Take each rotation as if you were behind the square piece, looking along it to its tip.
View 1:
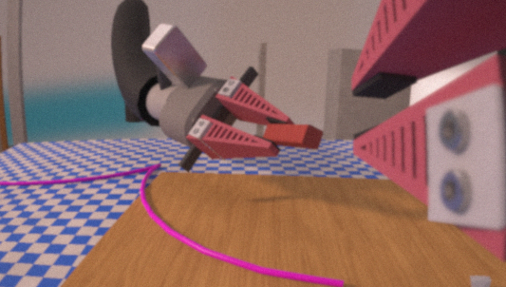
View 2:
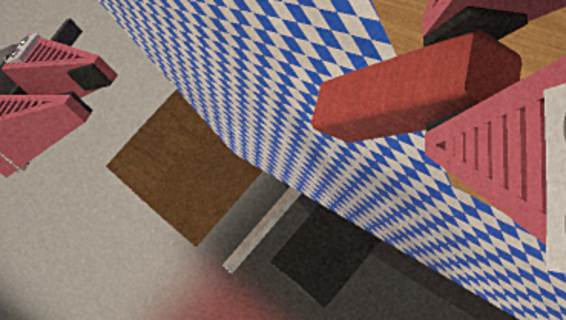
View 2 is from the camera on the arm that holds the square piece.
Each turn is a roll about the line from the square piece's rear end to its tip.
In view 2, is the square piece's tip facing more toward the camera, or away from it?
Away
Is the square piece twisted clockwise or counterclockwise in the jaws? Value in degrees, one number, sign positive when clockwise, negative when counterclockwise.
16
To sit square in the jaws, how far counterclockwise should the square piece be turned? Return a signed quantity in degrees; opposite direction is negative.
16
